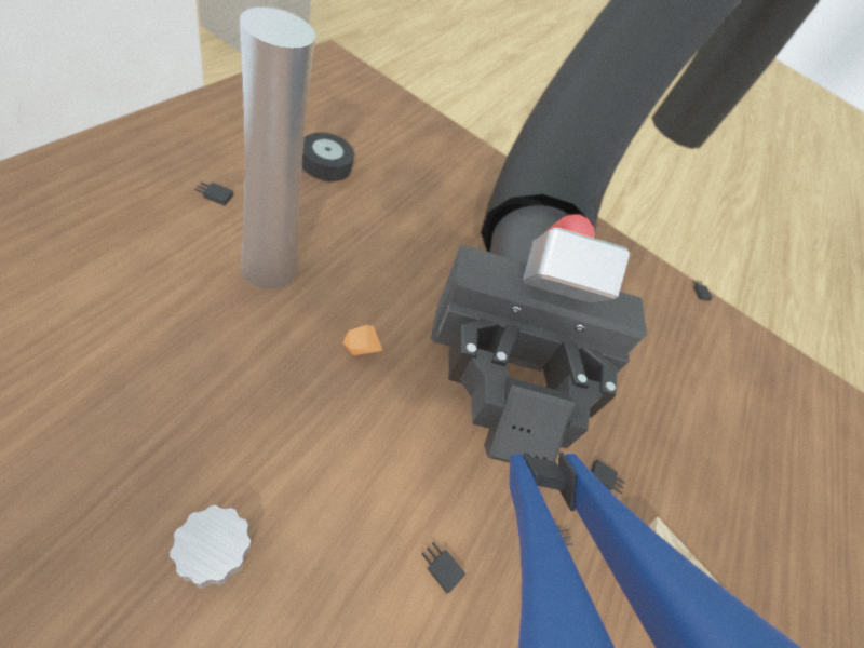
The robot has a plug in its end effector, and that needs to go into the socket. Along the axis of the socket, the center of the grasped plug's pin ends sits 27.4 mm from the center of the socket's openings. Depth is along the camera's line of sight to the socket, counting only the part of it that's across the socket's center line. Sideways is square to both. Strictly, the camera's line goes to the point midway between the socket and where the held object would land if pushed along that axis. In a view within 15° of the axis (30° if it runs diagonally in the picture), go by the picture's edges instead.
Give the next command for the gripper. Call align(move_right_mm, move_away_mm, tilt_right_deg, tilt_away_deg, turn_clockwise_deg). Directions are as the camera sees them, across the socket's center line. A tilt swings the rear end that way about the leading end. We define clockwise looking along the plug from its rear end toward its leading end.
align(0.0, 0.1, 0, 0, 3)

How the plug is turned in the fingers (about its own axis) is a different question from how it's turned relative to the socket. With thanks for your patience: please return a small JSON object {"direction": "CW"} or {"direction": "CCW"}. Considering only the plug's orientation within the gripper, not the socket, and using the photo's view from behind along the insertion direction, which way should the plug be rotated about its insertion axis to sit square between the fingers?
{"direction": "CCW"}

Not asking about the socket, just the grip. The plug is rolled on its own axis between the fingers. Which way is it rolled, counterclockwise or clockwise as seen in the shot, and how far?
Clockwise, 13°
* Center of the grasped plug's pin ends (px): [536, 456]
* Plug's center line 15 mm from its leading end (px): [545, 475]
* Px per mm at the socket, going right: 2.2
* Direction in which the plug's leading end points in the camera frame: [-0.05, -0.19, 0.98]
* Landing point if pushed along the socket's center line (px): [521, 429]
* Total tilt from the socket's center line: 0°
